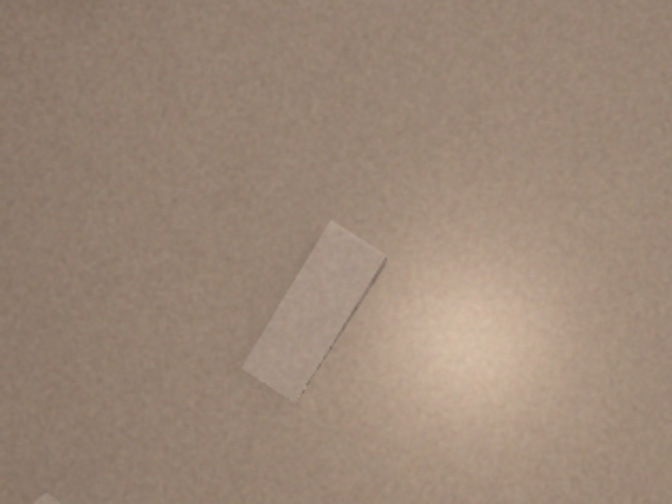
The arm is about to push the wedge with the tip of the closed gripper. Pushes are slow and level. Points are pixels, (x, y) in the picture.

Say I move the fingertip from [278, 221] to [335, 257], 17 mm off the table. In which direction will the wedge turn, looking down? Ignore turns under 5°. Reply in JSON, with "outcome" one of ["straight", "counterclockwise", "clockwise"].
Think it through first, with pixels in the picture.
In the picture, it goes mostly right.
The center of mass is at [326, 294].
The push's line passes above the center of mass.
Pushing right, above the center of mass, turns it clockwise.
Answer: {"outcome": "clockwise"}
